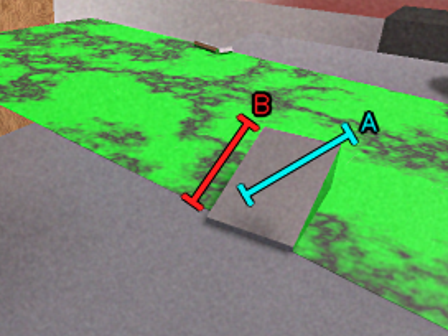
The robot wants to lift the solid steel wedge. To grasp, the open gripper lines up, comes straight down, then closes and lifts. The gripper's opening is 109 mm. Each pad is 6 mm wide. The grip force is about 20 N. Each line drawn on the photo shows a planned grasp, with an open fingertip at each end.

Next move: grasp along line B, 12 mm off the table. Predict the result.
The fingers miss it, and close on air.
